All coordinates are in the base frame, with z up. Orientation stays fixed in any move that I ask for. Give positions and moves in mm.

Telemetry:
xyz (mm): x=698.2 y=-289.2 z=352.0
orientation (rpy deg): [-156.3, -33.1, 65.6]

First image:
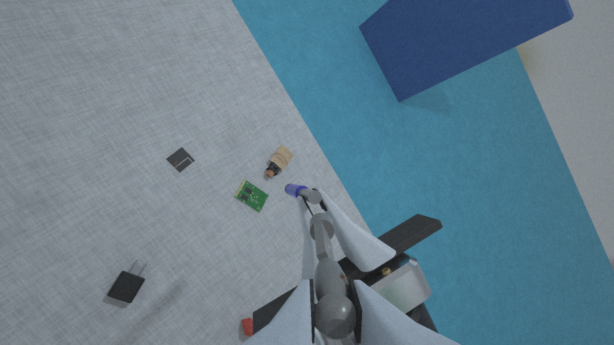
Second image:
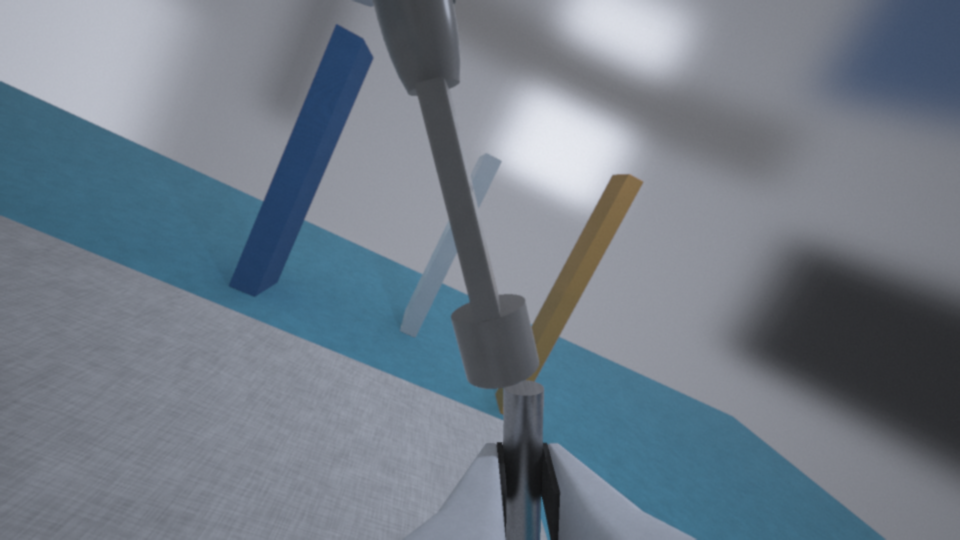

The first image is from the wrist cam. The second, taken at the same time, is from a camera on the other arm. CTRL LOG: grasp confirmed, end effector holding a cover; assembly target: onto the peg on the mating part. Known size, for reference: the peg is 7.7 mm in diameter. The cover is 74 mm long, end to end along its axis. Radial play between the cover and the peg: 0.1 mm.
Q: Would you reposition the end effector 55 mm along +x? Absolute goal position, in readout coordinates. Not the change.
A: x=753.2 y=-289.2 z=352.0
